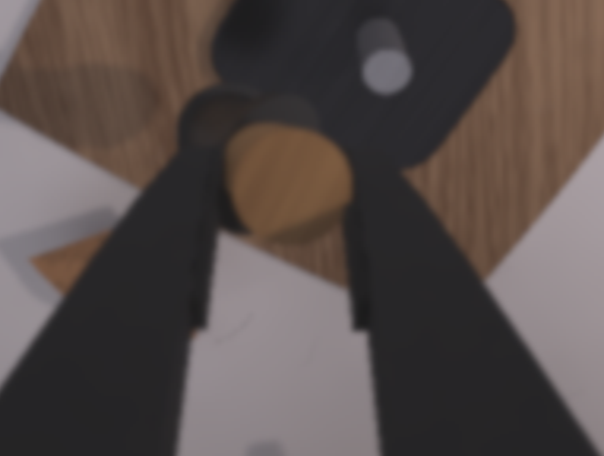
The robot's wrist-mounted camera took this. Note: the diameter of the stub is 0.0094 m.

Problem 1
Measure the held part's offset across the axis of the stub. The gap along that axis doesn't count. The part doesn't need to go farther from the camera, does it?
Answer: No, it doesn't.
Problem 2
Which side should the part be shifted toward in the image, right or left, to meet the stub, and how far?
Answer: Right, 31.8 mm
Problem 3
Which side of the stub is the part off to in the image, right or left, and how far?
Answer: Left, 31.8 mm
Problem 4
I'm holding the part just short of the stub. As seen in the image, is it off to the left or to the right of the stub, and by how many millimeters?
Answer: To the left, 31.8 mm
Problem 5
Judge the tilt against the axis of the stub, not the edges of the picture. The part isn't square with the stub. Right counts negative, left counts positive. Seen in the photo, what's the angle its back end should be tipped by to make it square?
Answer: 11°
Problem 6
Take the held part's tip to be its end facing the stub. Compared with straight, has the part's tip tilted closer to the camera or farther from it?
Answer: Farther from the camera.
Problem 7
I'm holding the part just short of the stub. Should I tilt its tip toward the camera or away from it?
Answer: Toward the camera.
